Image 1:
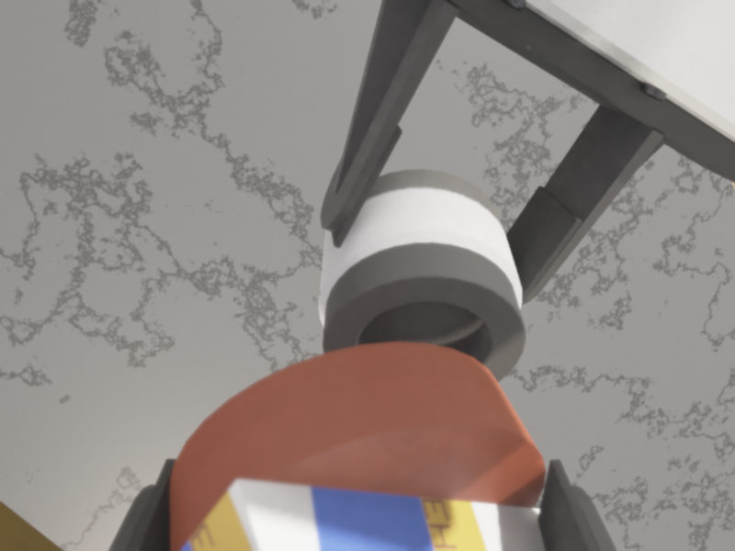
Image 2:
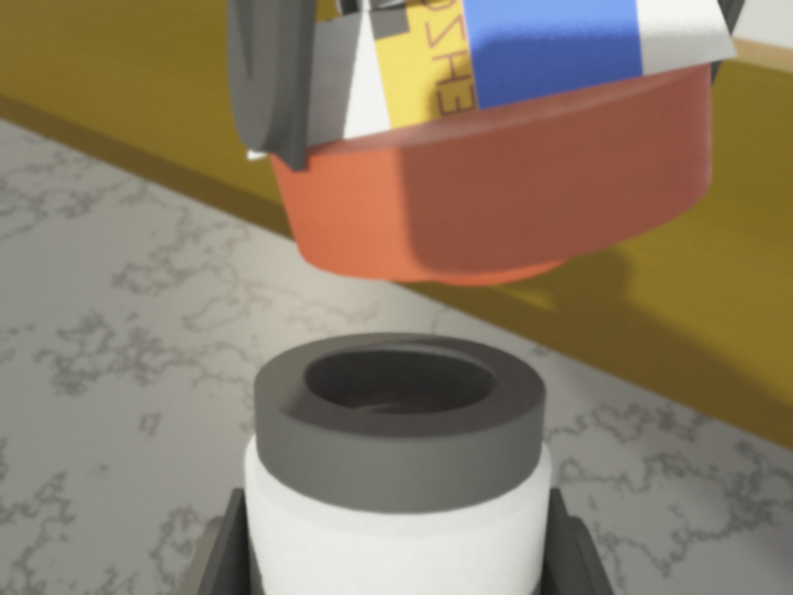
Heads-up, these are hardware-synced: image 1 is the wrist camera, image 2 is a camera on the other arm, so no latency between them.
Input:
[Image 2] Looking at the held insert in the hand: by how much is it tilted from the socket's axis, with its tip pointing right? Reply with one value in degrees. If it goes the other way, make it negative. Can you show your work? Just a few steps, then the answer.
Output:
Tip at (497, 251)
30 mm back along its center line: (464, 43)
If it were straight, that would be at (510, 42)
The difference has a component of 46.8 px left
At about 7.33 px/mm, that's 46.8 / 7.33 = 6.4 mm
Its rear end leans asin(6.4 / 30) = 12° that way, so its tip points right
Final answer: 12
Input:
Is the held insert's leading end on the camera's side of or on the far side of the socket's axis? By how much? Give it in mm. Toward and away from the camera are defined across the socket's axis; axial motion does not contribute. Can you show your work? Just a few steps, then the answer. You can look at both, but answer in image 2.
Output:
Image 2: tip at (497, 251), socket at (399, 372)
Image 1: tip at (336, 422), socket at (423, 349)
Let g be the gap along the axis, d the offset away from image 2's camera, and s the offset to the right in image 2
s ≈ 13.7 mm
In image 2 it looks 18.8 mm out along the axis: 0.93 g + 0.36 d - 0.03 s = 18.8
In image 1 it looks -17.1 mm across the axis (right is positive): -0.67 d - 0.74 s = -17.1
Solving: g = 16.6 mm, d = 10.4 mm
Final answer: Far side, 10.4 mm
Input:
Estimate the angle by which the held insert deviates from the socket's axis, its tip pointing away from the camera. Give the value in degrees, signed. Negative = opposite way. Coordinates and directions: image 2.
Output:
11
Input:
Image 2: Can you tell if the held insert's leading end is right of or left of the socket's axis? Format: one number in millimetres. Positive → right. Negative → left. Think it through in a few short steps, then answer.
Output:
Tip at (497, 251), socket at (399, 372)
Gap along the axis ≈ 16.6 mm
Pushed straight in, it lands at (491, 354)
Its miss has a component of 90.1 px right
Scale that way ≈ 6.58 px/mm
Offset = 90.1 / 6.58 = 13.7 mm
Final answer: 13.7
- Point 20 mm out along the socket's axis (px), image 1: (432, 436)
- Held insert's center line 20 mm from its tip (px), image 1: (367, 527)
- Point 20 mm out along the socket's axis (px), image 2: (403, 235)
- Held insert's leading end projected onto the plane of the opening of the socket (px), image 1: (340, 352)
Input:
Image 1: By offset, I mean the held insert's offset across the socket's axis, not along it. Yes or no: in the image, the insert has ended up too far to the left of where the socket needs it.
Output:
Yes
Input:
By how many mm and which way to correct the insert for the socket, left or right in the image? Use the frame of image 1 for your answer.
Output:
17.2 mm right
